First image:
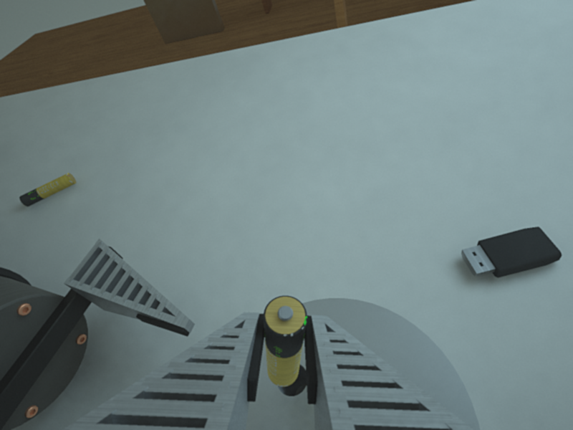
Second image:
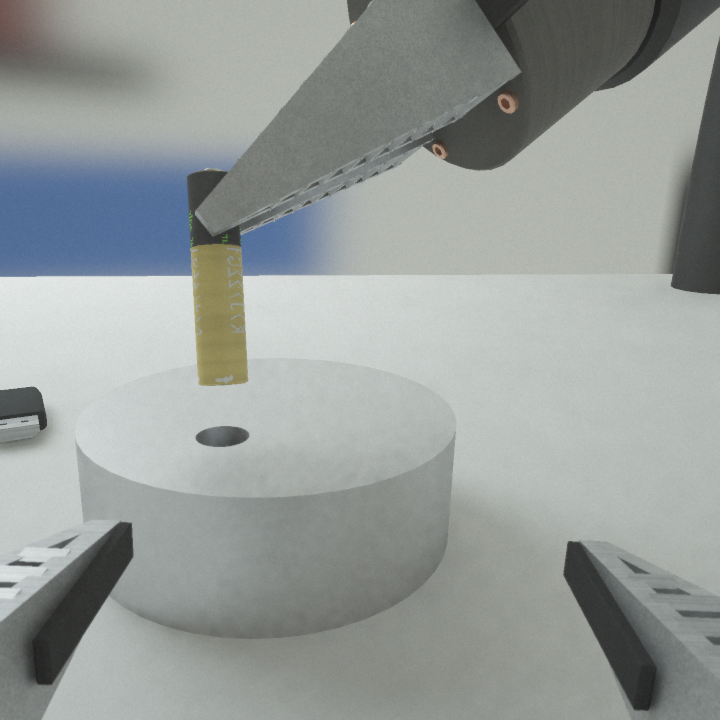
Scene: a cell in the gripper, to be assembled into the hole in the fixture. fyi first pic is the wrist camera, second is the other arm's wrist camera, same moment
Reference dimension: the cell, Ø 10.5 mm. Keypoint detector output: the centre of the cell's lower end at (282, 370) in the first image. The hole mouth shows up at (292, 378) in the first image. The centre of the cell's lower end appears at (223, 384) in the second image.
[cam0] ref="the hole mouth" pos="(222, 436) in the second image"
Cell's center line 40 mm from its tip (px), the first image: (285, 321)
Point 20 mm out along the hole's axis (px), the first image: (277, 361)
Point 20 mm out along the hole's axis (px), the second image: (220, 347)
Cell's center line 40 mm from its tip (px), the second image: (213, 195)
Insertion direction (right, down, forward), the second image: [-0.03, 0.96, 0.27]
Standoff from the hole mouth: 12 mm
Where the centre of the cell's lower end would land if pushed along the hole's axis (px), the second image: (225, 436)
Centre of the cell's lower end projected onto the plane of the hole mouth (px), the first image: (291, 380)

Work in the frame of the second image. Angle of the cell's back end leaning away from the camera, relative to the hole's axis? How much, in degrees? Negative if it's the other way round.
15

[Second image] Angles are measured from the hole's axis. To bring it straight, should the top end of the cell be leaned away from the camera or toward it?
Lean it 15 degrees toward the camera.

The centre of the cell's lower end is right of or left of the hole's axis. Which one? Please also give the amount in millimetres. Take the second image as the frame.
0 mm

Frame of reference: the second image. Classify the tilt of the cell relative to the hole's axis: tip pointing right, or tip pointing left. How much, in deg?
Right, 1°

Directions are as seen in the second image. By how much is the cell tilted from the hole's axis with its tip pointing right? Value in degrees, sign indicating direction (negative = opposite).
1

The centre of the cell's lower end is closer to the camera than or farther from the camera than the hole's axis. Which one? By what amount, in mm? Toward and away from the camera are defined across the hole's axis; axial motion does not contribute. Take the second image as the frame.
0 mm
